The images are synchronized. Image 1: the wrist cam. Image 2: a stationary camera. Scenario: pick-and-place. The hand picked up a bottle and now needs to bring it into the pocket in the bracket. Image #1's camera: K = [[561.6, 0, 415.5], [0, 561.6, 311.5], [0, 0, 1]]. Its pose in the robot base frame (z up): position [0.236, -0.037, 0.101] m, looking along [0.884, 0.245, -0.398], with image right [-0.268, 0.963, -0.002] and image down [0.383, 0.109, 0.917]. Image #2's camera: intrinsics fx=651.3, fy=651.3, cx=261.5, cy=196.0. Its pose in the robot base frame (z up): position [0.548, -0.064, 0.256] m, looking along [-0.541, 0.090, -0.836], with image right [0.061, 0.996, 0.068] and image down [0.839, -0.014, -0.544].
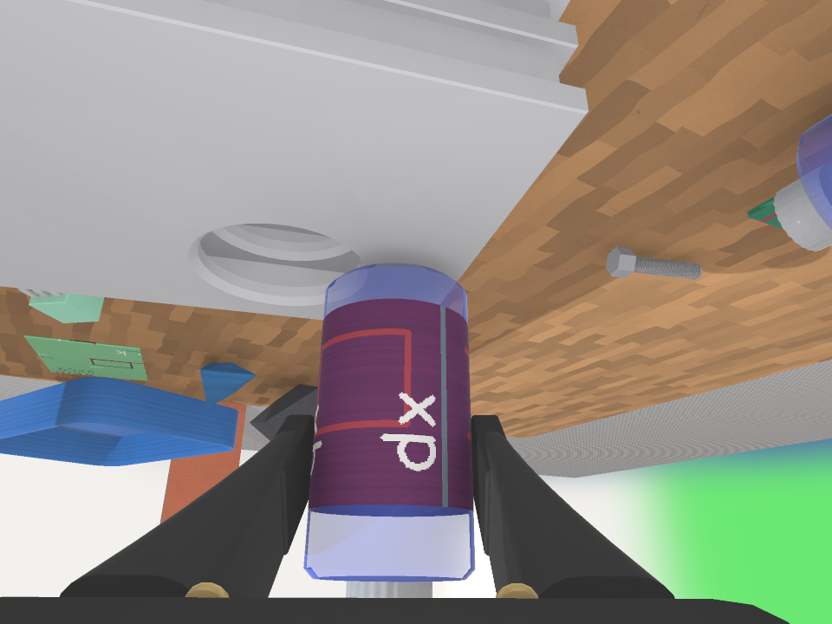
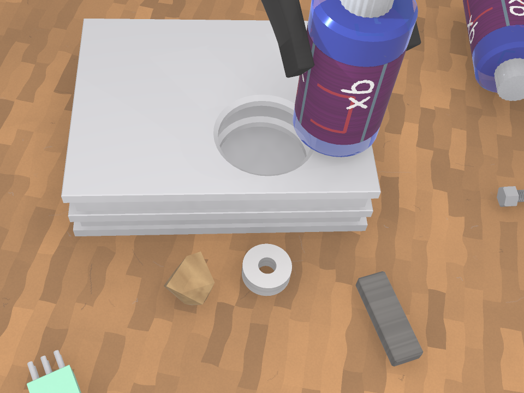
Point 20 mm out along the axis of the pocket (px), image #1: [272, 342]
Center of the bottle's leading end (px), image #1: [396, 292]

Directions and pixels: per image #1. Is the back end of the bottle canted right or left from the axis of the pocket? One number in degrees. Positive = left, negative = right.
0

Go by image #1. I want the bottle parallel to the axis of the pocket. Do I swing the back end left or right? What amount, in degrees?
0°
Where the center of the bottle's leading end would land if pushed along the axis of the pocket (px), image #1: [396, 281]
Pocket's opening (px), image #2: [265, 133]

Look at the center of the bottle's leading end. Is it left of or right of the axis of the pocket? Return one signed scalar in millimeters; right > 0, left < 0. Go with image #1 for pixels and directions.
30.7
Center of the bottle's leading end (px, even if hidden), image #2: [335, 125]

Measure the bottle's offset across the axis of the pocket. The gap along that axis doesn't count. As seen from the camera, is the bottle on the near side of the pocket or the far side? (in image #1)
far

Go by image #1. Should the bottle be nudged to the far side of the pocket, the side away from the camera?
No
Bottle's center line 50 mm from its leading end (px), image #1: [391, 486]
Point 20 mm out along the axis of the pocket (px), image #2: [268, 103]
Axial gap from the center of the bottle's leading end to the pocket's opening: 3.3 mm
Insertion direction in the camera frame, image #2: [-0.07, 0.54, 0.84]
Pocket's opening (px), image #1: [280, 270]
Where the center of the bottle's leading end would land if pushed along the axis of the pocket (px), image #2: [333, 129]

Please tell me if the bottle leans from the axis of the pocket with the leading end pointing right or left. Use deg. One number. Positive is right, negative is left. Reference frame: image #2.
0
